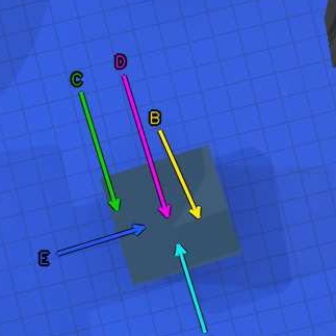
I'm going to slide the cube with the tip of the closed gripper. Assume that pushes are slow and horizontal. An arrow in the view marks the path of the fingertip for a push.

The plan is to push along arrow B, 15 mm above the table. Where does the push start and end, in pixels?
From (160, 131) to (198, 216)

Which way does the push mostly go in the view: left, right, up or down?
down

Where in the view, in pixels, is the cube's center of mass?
(168, 218)

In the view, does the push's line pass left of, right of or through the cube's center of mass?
Right of it

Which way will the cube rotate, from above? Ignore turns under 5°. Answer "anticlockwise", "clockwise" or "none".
clockwise
